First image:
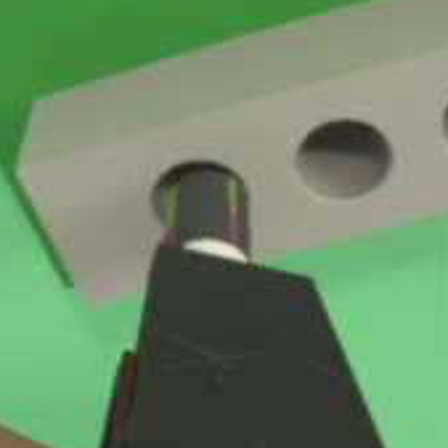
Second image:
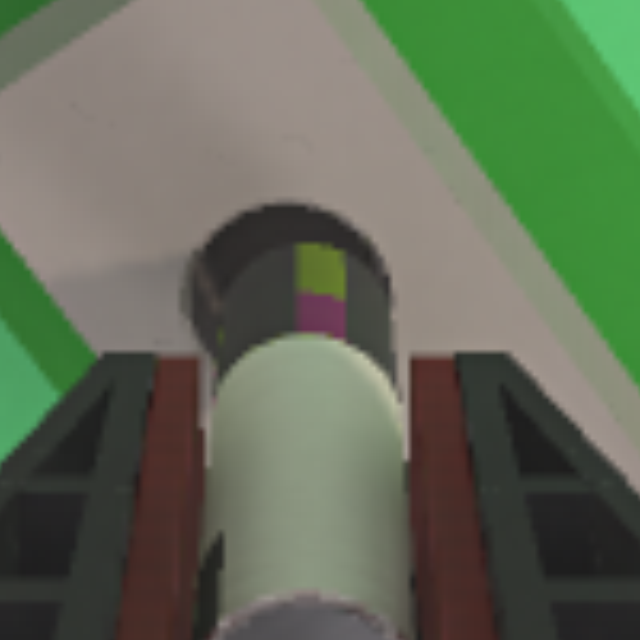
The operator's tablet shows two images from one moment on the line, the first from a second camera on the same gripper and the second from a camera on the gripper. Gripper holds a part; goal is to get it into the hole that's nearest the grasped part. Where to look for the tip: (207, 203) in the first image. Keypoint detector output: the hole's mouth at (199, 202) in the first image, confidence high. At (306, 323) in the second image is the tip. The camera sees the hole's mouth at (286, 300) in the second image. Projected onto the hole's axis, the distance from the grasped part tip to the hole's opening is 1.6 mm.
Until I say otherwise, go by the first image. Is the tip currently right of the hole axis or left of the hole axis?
Right
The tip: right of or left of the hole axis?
Right
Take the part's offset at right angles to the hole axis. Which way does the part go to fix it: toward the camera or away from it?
Away from the camera, 1.0 mm.
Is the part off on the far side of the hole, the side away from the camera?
No
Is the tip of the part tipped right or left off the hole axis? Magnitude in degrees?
0°
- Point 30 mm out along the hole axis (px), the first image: (196, 360)
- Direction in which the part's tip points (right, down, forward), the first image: [-0.02, -0.62, 0.79]
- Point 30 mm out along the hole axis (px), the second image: (281, 524)
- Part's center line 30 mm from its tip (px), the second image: (306, 553)
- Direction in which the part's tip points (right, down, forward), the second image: [0.00, -0.19, 0.98]
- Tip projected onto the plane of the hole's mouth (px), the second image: (306, 313)
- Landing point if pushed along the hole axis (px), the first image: (208, 196)
